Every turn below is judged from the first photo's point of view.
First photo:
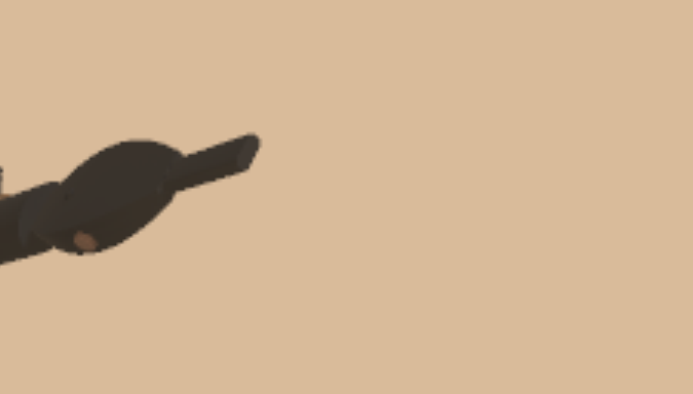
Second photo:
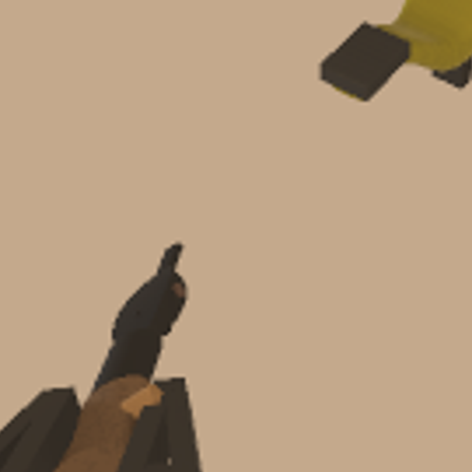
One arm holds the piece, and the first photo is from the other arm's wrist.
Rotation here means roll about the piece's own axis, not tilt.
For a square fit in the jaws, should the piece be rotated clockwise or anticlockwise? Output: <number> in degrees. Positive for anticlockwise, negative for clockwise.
29
